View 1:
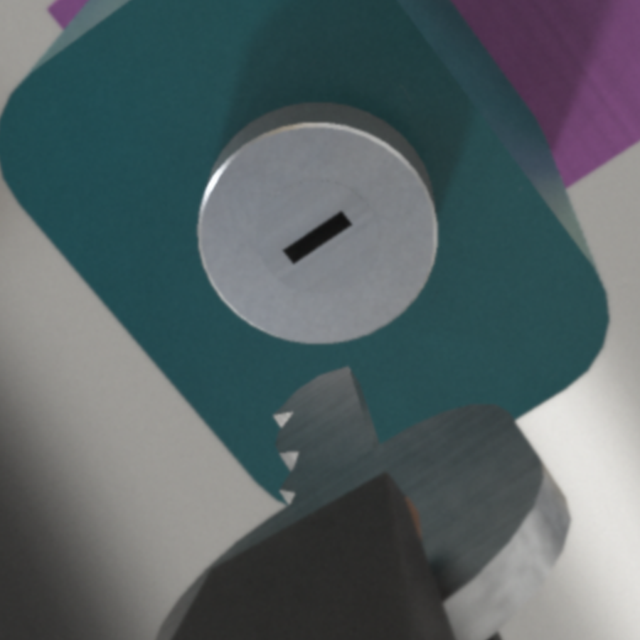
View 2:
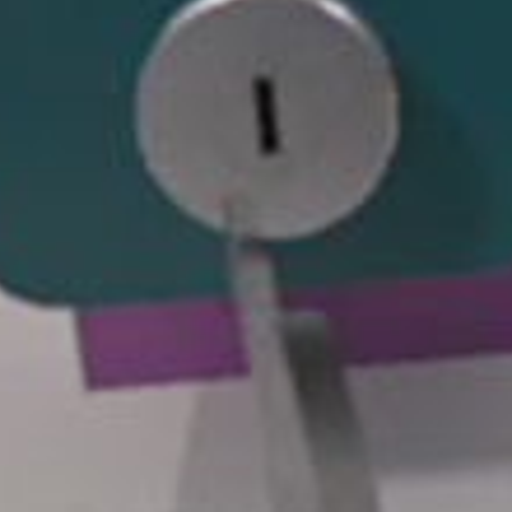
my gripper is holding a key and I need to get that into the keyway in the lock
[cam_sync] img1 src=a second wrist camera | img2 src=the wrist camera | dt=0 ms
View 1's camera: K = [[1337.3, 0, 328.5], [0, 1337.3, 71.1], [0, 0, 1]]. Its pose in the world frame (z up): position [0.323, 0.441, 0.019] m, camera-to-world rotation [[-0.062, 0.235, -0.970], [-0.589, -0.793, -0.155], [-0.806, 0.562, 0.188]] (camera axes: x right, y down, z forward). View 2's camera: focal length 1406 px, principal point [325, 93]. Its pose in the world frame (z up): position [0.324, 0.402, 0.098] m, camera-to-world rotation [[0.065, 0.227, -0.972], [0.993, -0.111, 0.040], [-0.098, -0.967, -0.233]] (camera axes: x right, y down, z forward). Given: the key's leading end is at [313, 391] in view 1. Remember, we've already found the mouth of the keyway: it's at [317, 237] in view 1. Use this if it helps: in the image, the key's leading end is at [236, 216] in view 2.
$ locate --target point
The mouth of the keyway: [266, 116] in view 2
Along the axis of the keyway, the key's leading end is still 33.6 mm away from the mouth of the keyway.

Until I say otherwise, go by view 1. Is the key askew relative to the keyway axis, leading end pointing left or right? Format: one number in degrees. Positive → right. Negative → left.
-4

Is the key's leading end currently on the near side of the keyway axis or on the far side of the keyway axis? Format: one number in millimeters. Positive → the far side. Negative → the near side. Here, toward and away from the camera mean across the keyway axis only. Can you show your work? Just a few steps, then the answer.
View 1: leading end at [313, 391], keyway at [317, 237]
View 2: leading end at [236, 216], keyway at [266, 116]
Let g be the gap along the axis, d the offset away from view 1's camera, and s the offset to the right in view 1
s ≈ 0.8 mm
In view 1 it looks 14.4 mm out along the axis: 0.4 g + 0.92 d - 0.01 s = 14.4
In view 2 it looks 8.9 mm out along the axis: 0.25 g - 0.41 d + 0.88 s = 8.9
Solving: g = 34.1 mm, d = 0.8 mm
Answer: 0.8

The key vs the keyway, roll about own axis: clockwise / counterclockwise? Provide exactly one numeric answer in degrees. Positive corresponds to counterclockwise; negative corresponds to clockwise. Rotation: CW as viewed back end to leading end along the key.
-4

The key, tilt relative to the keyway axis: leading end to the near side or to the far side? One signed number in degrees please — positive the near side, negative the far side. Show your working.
Leading end at [313, 391]
20 mm back along its center line: [326, 459]
If it were straight, that would be at [305, 521]
The difference has a component of 57.2 px to the near side
At about 10.94 px/mm, that's 57.2 / 10.94 = 5.2 mm
Its back end leans asin(5.2 / 20) = 15° that way, so its leading end points to the far side
Answer: -15

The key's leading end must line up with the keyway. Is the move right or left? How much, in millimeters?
0.8 mm left
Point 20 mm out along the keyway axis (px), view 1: [311, 315]
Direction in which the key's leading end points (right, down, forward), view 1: [-0.06, -0.03, 1.00]
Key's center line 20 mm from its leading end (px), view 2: [269, 354]
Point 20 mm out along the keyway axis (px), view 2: [257, 168]
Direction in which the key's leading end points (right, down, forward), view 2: [-0.18, -0.42, 0.89]
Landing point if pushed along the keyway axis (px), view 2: [255, 117]
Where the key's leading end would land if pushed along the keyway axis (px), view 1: [323, 244]

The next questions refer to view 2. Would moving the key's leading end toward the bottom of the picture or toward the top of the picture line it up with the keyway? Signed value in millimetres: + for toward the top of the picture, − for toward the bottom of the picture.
0.2

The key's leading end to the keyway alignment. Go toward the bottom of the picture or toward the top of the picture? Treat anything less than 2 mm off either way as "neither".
neither
